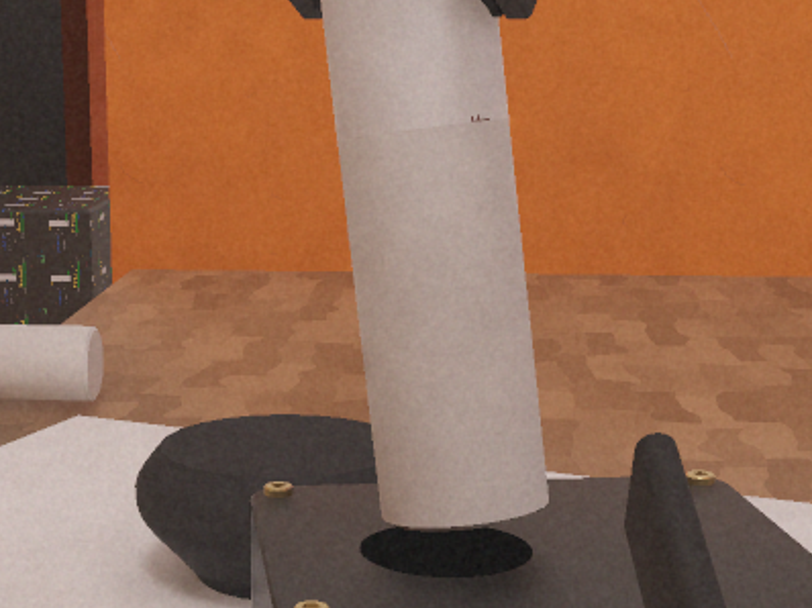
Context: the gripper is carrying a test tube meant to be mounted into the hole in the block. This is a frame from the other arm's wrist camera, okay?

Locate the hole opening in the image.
(445, 548)

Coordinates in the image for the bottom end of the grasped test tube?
(465, 513)

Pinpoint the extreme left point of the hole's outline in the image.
(359, 546)

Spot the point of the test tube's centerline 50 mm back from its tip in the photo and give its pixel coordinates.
(433, 224)

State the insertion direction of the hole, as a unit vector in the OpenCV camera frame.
[0.01, 0.97, 0.23]

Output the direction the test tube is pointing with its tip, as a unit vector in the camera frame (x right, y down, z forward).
[0.12, 0.98, 0.12]

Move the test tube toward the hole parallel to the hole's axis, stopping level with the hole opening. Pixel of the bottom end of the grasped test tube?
(464, 538)

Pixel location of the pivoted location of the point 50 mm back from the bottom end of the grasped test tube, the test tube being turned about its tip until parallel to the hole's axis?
(471, 224)

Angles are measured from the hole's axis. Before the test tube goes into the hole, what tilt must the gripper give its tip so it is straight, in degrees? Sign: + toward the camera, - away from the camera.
-5°

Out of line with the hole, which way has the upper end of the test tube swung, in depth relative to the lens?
Away from the lens

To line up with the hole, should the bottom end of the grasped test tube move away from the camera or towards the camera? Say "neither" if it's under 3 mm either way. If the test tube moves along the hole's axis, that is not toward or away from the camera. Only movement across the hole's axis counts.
towards

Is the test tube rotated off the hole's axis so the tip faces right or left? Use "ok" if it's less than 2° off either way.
right

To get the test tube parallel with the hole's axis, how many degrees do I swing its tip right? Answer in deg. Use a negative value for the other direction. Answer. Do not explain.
-7
